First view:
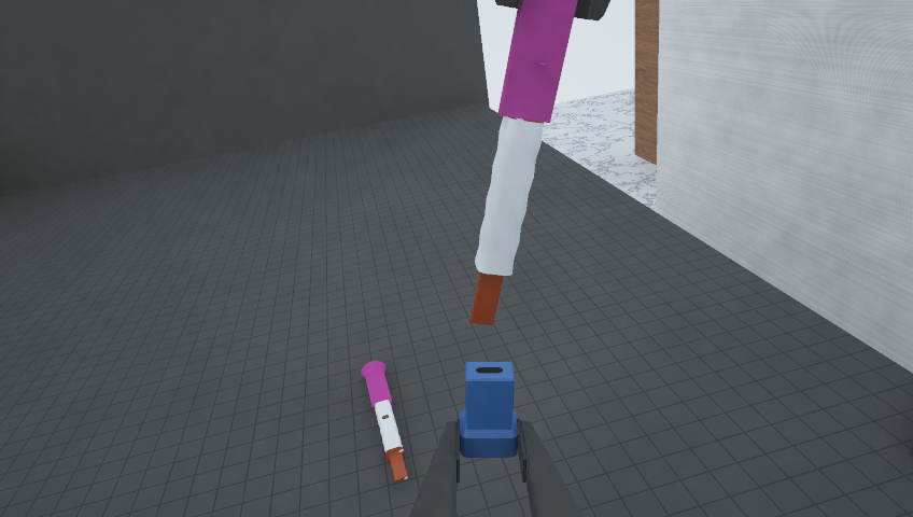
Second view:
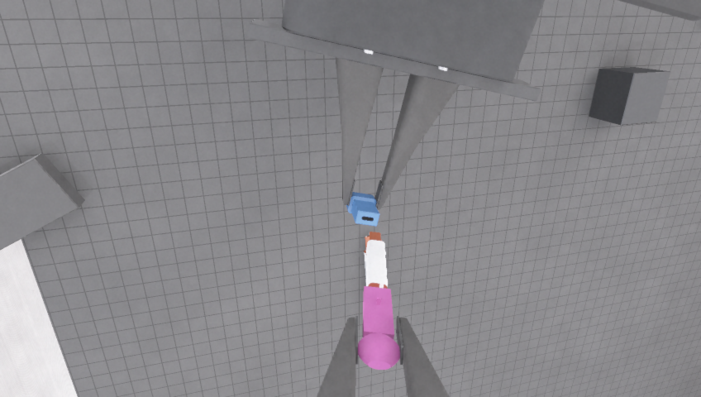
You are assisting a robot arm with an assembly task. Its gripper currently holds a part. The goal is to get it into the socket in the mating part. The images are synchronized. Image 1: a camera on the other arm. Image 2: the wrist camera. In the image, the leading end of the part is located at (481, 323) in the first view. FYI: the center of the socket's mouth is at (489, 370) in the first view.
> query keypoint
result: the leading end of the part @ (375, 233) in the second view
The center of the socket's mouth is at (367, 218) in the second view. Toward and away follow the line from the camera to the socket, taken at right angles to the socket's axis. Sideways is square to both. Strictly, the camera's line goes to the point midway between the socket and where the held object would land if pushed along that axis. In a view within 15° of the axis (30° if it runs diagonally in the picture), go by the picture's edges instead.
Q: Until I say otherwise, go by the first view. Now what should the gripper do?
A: Tilt the part's tail end 10° left and 4° closer to the camera, pivoting on its tip. Roll it 6° clockwise, as seen from its tail end. Move the part 1.9 mm right and 1.8 mm closer to the camera. Then slide it straight in.
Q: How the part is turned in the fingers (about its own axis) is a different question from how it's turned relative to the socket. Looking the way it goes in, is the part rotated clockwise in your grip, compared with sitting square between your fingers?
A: Yes
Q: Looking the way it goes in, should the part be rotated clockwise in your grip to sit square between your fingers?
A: No
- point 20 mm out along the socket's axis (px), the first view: (490, 296)
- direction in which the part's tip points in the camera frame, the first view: [-0.16, 0.90, 0.40]
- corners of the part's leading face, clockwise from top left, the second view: (369, 231), (381, 232), (380, 235), (369, 233)
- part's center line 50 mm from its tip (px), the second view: (377, 298)
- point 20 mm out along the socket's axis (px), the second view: (375, 236)
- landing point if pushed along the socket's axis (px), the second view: (370, 222)
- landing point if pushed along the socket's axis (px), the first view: (481, 365)
